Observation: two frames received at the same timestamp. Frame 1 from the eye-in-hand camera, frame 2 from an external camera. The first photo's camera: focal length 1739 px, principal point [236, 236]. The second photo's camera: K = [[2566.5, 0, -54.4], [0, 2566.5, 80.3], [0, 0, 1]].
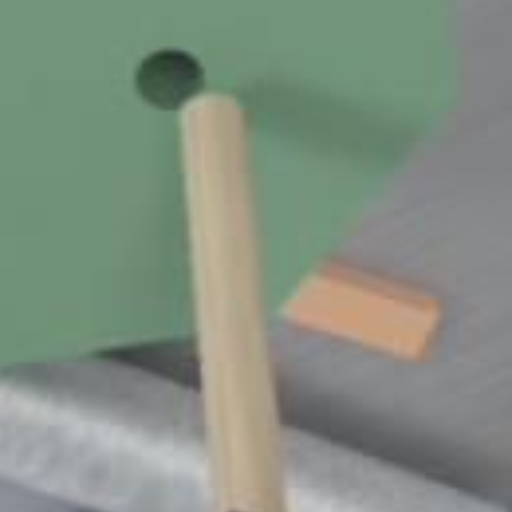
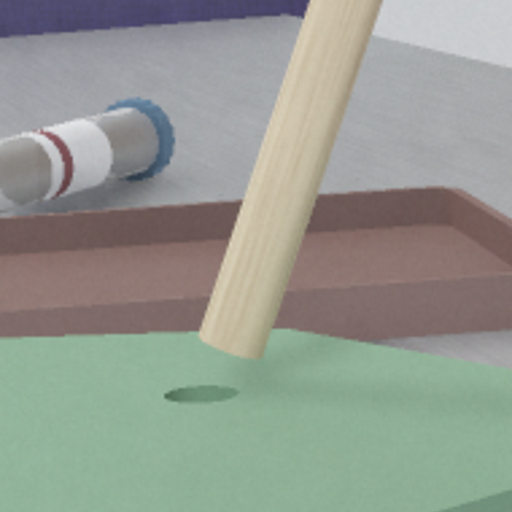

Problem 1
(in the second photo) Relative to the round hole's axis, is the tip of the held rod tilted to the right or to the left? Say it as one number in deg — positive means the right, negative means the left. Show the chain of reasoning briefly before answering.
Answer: Tip at [230, 346]
30 mm back along its center line: [334, 36]
If it were straight, that would be at [212, 21]
The difference has a component of 121.0 px to the right
At about 11.15 px/mm, that's 121.0 / 11.15 = 10.9 mm
Its tail end leans asin(10.9 / 30) = 21° that way, so its tip points to the left
Answer: -21

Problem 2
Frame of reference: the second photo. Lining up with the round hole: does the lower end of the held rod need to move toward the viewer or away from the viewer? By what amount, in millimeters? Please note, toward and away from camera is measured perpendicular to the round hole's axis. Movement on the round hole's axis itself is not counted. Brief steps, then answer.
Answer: The second photo: tip at [230, 346], round hole at [201, 394]
The first photo: tip at [210, 114], round hole at [170, 80]
Let g be the gap along the axis, d the offset away from the second photo's camera, and s the offset to the right in the second photo
s ≈ 2.9 mm
In the second photo it looks 4.3 mm out along the axis: 0.97 g + 0.23 d = 4.3
In the first photo it looks 4.2 mm across the axis (right is positive): 0.94 d + 0.35 s = 4.2
Solving: g = 3.6 mm, d = 3.4 mm
Answer: 3.4 mm toward

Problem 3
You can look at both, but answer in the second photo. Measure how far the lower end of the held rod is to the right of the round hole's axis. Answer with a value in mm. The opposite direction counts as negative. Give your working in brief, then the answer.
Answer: Tip at [230, 346], round hole at [201, 394]
Gap along the axis ≈ 3.6 mm
Pushed straight in, it lands at [232, 384]
Its miss has a component of 31.7 px to the right
Scale that way ≈ 10.99 px/mm
Offset = 31.7 / 10.99 = 2.9 mm
Answer: +2.9
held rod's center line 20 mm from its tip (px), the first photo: [227, 283]
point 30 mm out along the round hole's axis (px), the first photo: [158, 248]
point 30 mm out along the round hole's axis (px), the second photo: [182, 66]
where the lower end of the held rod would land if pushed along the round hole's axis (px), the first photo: [211, 97]
